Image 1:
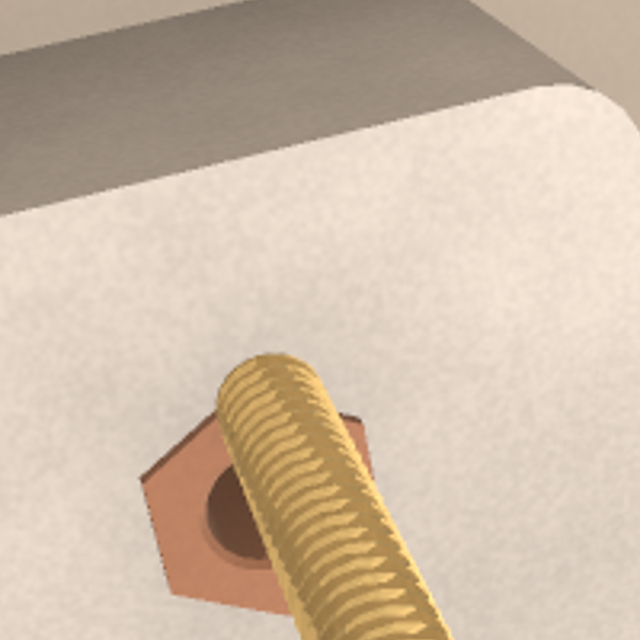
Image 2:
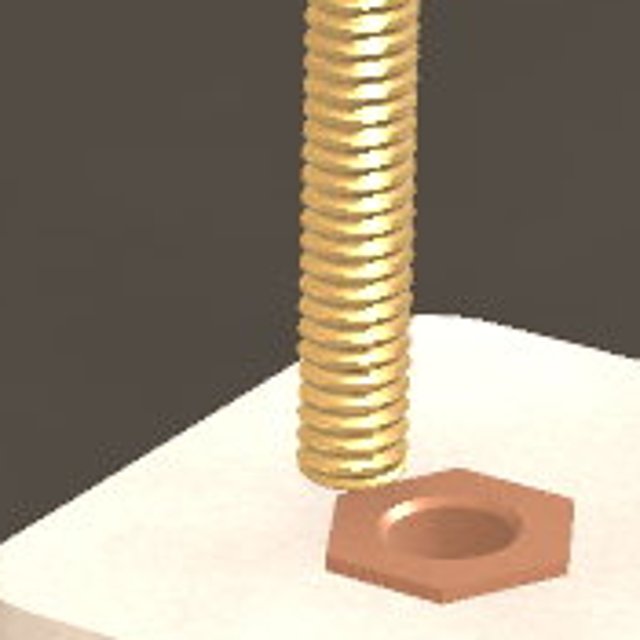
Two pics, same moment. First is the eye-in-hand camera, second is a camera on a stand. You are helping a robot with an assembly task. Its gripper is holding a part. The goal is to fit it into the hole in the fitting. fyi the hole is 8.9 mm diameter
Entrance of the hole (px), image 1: [267, 510]
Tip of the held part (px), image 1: [268, 400]
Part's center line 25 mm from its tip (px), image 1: [355, 592]
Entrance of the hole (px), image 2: [450, 526]
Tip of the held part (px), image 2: [351, 467]
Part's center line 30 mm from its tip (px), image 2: [360, 75]
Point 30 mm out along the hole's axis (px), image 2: [444, 124]
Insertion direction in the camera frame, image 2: [0.03, 0.91, 0.42]
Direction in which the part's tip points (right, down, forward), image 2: [-0.01, 0.89, 0.45]
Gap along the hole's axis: 1.5 mm
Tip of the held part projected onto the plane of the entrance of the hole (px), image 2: [352, 486]
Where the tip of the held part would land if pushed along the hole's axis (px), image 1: [264, 392]
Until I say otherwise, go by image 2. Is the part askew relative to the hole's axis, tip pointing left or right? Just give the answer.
Left
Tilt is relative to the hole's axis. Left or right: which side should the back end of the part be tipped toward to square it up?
Left
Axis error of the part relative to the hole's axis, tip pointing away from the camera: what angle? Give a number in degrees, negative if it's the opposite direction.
2
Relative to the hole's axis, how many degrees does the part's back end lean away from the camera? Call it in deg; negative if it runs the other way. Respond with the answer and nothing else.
-2
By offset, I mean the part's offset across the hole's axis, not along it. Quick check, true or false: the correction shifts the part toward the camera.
True
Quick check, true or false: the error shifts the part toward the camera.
False
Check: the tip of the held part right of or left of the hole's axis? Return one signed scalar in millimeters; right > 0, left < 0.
-6.8
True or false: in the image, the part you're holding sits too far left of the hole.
True
